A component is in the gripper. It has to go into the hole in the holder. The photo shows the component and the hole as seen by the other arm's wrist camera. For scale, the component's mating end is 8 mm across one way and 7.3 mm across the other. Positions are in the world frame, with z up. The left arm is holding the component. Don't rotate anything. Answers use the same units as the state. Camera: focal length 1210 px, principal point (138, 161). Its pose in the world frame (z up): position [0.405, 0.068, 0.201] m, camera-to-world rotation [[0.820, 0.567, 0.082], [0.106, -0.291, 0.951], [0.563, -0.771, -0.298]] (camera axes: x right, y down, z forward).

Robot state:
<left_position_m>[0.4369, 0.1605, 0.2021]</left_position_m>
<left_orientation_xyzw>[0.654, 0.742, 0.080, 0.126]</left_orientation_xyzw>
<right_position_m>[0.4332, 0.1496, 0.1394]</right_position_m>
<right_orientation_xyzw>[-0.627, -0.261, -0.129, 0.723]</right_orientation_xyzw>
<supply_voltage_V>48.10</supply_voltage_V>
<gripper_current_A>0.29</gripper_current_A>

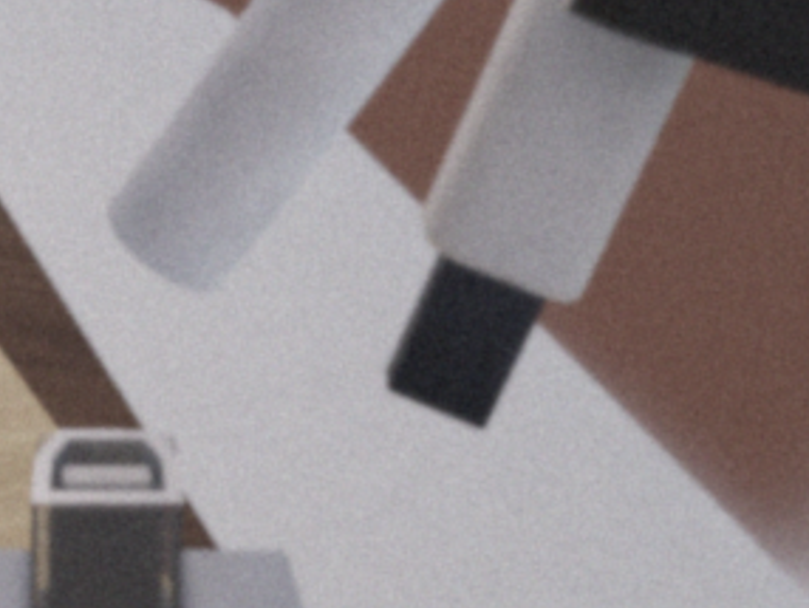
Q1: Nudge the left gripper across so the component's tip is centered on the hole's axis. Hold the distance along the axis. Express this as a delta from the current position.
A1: [-0.0208, -0.0096, -0.0135]
